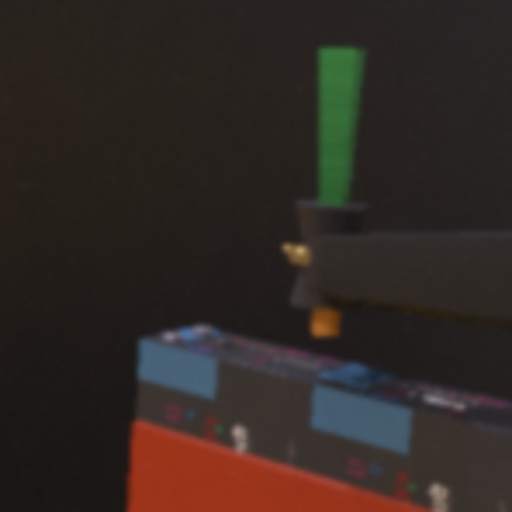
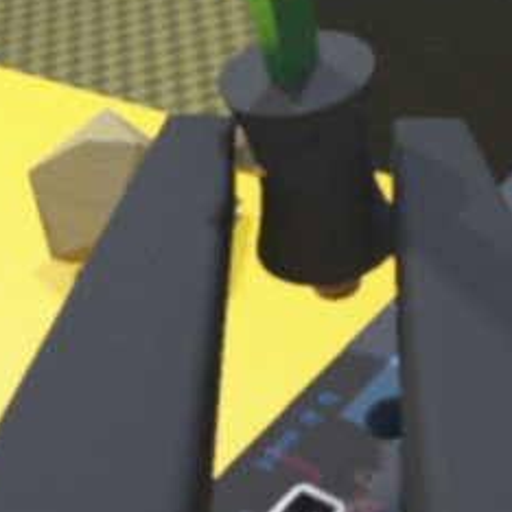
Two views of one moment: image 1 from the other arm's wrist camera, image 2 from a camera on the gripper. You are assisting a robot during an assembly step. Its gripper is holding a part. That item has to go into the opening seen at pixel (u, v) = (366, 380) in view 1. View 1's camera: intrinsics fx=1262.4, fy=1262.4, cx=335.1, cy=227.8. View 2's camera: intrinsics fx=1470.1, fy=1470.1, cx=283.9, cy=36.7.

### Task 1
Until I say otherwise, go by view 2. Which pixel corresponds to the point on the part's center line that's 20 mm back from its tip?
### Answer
(307, 132)
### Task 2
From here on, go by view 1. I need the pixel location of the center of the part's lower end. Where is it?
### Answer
(325, 333)
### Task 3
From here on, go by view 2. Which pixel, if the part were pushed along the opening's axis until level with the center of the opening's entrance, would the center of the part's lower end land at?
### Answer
(355, 357)
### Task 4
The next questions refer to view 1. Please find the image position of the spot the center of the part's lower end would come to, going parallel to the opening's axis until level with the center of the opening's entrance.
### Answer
(322, 382)
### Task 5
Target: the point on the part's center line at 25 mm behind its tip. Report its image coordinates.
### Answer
(332, 215)
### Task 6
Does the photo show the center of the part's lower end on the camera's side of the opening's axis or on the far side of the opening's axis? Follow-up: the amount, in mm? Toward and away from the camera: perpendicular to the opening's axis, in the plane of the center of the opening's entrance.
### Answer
camera's side, 4.9 mm
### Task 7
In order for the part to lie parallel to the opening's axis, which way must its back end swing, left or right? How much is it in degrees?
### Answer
right, 0.9°
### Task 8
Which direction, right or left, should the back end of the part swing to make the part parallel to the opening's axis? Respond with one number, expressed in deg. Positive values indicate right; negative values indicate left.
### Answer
0.9
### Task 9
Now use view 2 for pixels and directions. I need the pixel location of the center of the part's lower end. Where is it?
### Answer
(337, 285)
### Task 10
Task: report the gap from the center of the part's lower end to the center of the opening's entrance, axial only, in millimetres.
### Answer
10.6 mm
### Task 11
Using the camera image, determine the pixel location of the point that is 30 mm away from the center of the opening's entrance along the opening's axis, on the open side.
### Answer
(339, 191)
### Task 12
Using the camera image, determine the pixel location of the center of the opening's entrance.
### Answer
(394, 417)
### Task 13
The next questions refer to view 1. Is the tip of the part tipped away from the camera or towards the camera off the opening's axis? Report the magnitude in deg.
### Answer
towards, 2.2°
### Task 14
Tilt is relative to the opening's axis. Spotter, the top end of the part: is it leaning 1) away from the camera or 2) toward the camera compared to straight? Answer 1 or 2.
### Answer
1
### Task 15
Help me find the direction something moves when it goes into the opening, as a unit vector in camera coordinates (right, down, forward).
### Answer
[-0.07, 0.99, 0.14]
